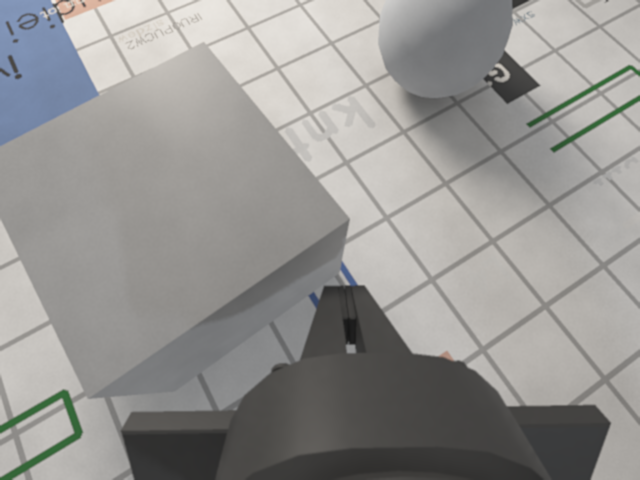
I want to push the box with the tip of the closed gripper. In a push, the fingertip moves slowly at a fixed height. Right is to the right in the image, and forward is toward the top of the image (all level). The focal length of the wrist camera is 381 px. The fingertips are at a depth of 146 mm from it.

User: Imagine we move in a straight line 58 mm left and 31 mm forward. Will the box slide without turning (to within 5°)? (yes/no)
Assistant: yes

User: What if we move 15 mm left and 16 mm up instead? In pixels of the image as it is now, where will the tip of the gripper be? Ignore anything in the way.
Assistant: (301, 288)

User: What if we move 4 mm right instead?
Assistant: (353, 297)

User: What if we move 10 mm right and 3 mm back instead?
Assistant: (370, 304)

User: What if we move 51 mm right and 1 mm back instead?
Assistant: (477, 301)
